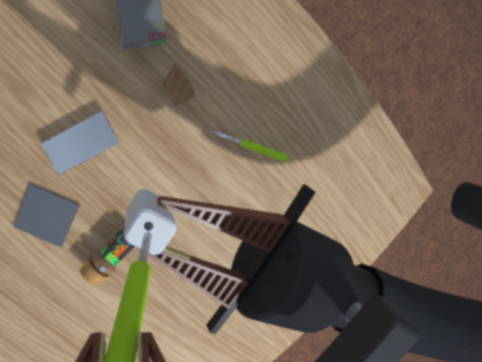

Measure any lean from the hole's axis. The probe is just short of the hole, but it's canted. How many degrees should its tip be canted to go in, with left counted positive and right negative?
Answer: +7°
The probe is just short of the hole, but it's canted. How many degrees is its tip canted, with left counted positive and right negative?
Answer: -7°
